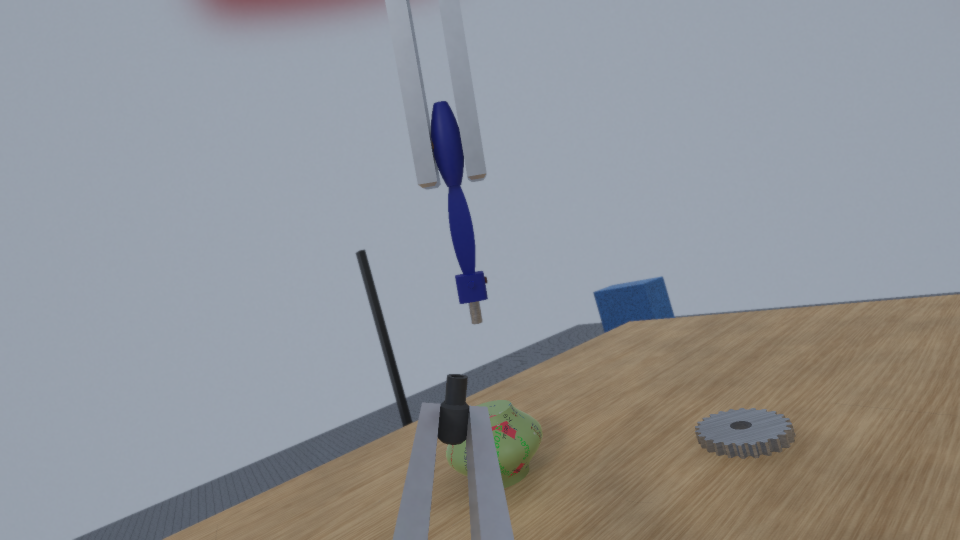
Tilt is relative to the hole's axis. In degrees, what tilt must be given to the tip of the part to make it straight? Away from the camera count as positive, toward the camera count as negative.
-9°

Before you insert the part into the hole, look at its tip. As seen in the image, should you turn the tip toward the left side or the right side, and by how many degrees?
The left side, 14 degrees

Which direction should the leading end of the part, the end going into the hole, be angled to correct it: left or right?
left

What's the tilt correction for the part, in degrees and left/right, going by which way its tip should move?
14° left

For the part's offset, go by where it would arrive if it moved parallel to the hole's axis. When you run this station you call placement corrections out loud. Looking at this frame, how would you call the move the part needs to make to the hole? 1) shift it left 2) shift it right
1

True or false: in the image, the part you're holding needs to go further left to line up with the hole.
True
